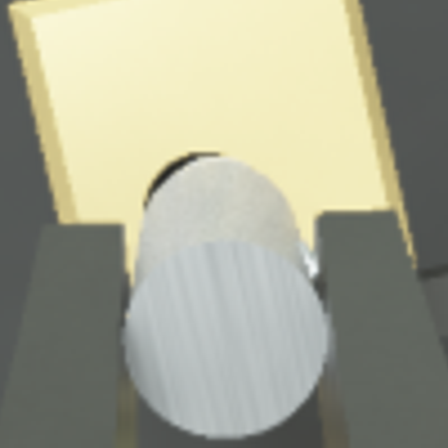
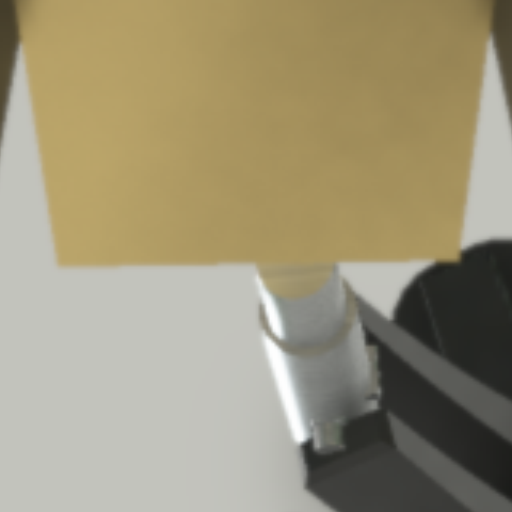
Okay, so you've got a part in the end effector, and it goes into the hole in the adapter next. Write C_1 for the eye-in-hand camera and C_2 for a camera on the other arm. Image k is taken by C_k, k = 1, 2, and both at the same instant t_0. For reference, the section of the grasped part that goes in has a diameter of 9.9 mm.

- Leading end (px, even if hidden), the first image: [217, 214]
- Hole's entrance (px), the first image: [203, 212]
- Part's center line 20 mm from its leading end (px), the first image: [220, 262]
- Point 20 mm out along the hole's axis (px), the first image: [220, 213]
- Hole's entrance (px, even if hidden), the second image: [299, 116]
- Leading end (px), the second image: [295, 262]
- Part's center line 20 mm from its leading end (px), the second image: [315, 340]
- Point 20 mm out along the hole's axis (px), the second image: [297, 233]
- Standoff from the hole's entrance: 26 mm
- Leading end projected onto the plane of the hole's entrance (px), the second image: [297, 111]
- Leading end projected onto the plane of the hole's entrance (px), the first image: [196, 211]
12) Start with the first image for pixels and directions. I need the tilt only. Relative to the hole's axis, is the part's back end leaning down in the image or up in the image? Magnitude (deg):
10 deg down
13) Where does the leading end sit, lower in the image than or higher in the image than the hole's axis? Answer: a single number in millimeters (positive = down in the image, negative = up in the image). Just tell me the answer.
0
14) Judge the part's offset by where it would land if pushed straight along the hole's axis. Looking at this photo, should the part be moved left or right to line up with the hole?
It should be moved right.
